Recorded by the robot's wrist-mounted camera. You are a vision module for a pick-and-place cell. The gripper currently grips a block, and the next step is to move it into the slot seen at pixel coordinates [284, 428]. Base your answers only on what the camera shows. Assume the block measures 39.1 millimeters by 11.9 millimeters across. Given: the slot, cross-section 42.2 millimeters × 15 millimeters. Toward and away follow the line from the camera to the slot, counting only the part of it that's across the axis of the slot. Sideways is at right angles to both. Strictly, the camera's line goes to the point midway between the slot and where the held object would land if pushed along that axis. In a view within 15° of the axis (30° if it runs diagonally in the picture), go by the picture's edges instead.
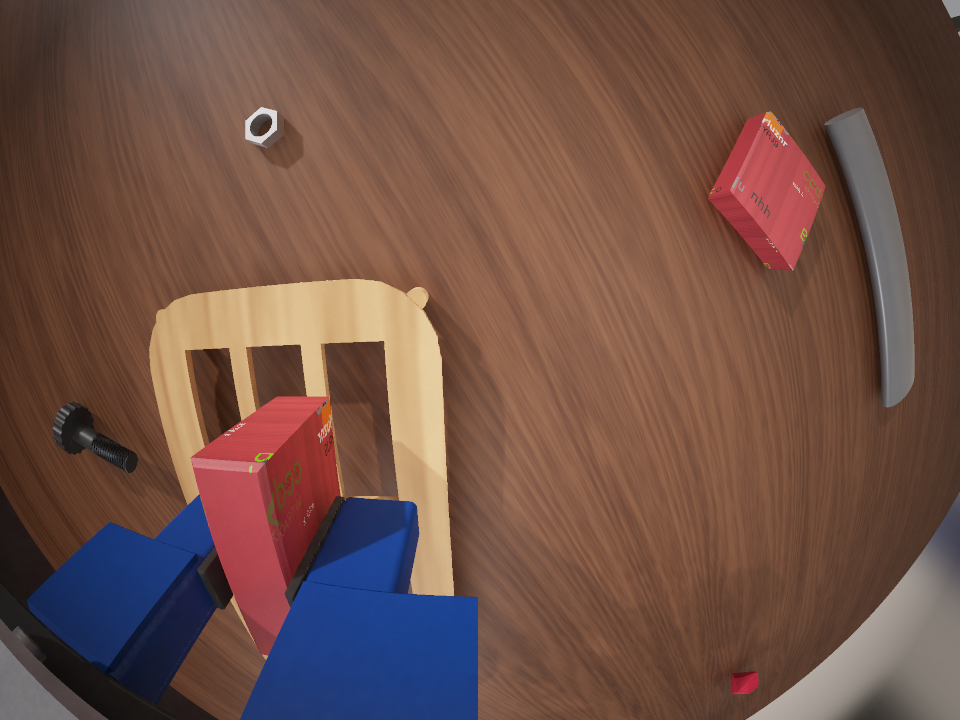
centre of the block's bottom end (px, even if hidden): [314, 479]
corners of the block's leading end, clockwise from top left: [283, 399], [326, 399], [346, 546], [307, 544]
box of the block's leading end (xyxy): [283, 399, 346, 546]
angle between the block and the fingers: 9.3°
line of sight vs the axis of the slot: 33.4°
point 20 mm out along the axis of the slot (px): [250, 466]
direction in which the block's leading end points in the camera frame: [-0.12, -0.15, 0.98]
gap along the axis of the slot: 11.4 mm
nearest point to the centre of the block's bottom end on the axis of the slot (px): [266, 448]
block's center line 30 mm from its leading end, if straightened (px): [266, 569]
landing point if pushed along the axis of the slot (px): [327, 456]
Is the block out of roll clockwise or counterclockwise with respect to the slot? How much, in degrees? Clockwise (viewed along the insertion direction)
clockwise, 1.2°
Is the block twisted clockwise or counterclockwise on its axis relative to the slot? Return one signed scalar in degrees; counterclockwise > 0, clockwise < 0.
-1.2
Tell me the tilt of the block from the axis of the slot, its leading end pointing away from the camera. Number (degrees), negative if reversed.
+5.1
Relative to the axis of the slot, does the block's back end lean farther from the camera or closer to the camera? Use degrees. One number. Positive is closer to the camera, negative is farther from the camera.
+5.1
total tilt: 5.3°
